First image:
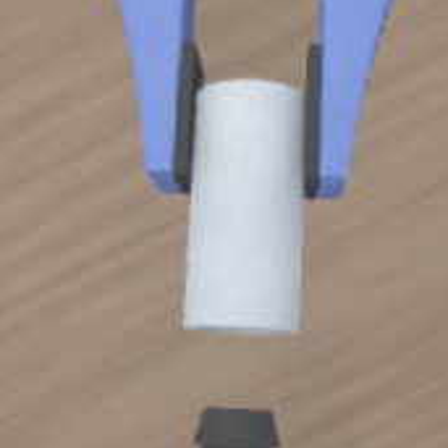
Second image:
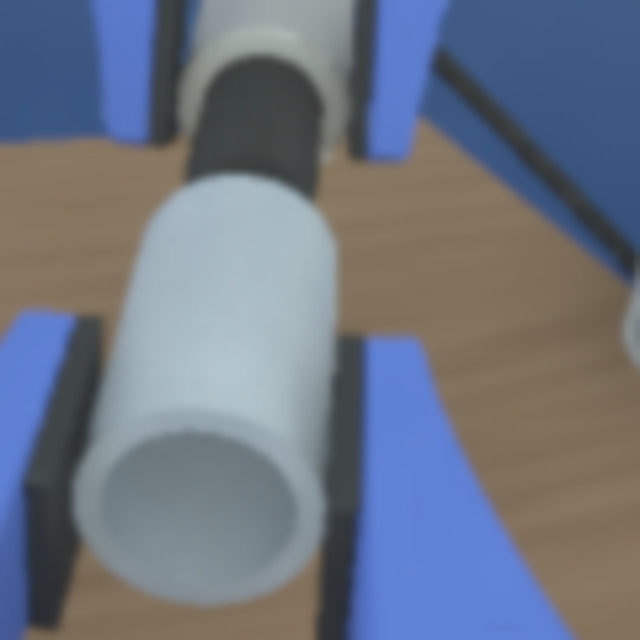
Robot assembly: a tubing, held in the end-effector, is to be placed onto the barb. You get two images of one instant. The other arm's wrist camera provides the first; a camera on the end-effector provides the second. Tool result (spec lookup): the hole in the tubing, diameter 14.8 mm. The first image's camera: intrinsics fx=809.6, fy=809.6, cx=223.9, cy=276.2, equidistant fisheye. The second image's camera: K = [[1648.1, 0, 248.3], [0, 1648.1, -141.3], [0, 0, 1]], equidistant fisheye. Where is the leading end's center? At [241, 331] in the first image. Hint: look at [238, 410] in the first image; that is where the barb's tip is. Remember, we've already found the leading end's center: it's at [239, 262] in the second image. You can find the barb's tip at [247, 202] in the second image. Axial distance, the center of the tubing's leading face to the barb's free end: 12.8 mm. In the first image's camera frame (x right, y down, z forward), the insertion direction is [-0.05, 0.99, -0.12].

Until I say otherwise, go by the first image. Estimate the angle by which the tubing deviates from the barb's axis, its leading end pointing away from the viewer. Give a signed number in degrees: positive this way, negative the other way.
0.2
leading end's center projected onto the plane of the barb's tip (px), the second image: [248, 202]
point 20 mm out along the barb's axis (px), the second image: [231, 299]
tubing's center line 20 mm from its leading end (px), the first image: [246, 210]
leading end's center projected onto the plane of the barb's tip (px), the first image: [237, 410]
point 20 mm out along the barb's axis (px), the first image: [243, 287]
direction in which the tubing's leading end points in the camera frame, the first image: [-0.05, 0.99, -0.12]
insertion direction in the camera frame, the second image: [0.07, -0.25, 0.96]

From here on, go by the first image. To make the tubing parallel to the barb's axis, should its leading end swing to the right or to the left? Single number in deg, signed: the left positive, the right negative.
0.0
